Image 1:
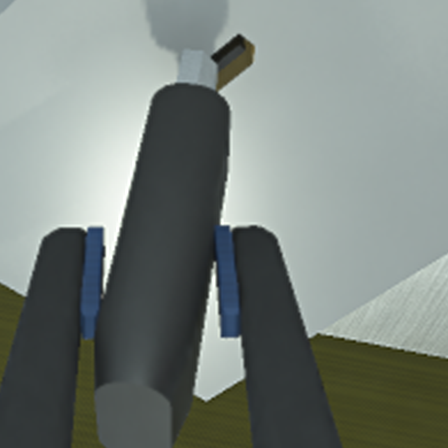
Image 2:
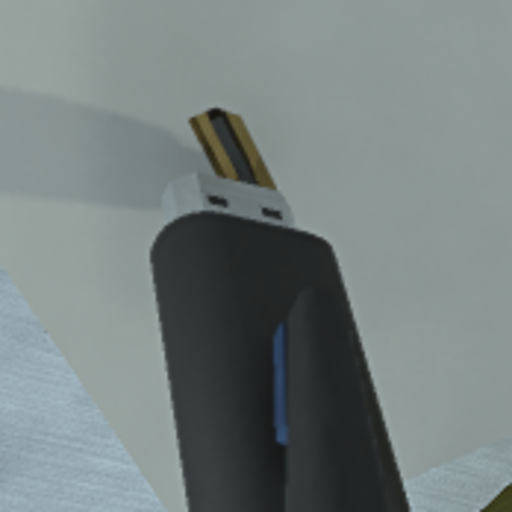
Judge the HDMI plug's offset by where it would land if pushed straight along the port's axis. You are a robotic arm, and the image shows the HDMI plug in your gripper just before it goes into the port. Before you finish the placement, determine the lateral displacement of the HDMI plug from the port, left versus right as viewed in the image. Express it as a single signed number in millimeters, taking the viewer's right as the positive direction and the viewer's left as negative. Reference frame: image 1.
-2.0 mm

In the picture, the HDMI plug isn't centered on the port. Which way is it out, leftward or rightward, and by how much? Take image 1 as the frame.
Leftward, 2.0 mm

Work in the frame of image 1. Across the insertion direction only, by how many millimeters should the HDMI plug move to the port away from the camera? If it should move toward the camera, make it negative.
+0.8 mm

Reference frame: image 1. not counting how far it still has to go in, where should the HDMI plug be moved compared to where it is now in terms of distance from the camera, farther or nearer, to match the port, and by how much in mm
farther, 0.8 mm

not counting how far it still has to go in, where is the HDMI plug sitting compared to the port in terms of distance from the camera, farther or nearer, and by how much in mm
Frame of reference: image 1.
nearer, 0.8 mm

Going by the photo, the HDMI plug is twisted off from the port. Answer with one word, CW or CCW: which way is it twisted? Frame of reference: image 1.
CCW

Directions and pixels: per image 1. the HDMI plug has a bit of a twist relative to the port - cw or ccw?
ccw

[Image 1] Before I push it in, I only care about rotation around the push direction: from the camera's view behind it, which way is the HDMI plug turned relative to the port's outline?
Counterclockwise

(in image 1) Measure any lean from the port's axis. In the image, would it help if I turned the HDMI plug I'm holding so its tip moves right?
No

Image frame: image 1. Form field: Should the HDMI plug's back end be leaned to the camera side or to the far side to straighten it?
The back end should be leaned 3° to the camera side.
